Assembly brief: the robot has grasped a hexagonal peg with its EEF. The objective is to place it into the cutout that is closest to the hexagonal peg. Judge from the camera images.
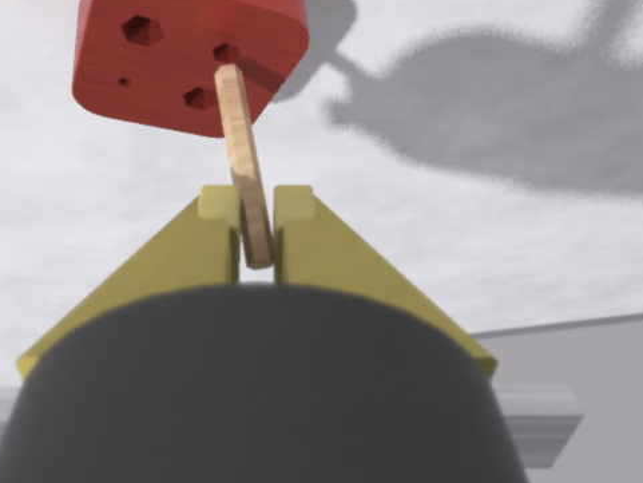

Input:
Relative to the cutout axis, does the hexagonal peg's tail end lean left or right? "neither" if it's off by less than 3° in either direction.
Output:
Right
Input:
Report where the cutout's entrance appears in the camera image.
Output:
(226, 53)
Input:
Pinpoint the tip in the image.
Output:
(228, 73)
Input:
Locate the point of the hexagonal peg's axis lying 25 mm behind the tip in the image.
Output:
(242, 154)
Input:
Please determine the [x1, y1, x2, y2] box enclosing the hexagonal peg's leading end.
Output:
[215, 64, 240, 81]
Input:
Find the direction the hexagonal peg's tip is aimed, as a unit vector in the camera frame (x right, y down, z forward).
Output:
[-0.16, -0.91, 0.39]
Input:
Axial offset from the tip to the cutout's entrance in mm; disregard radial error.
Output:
6.4 mm
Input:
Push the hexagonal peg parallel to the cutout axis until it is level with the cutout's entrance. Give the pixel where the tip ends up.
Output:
(227, 54)
